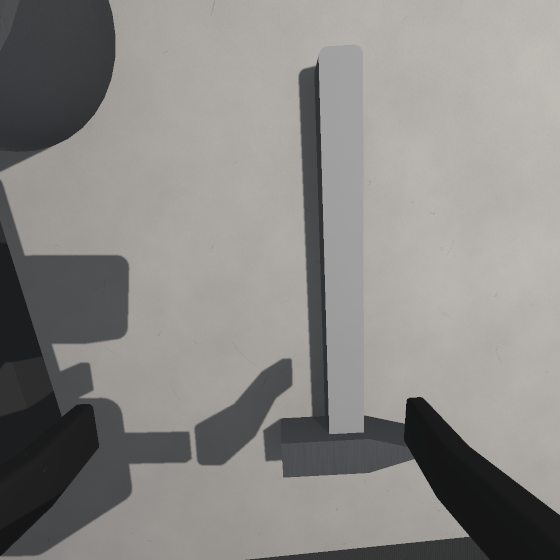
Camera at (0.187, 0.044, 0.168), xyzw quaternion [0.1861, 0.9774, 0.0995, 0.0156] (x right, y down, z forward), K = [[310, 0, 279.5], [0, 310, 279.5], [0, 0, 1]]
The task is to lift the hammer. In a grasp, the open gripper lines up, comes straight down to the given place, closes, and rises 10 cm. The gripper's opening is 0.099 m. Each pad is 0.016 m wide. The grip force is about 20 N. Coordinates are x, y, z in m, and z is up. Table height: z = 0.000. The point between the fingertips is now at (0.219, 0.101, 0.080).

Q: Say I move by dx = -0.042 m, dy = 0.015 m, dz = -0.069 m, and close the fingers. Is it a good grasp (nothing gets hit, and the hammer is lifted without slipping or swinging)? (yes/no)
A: yes
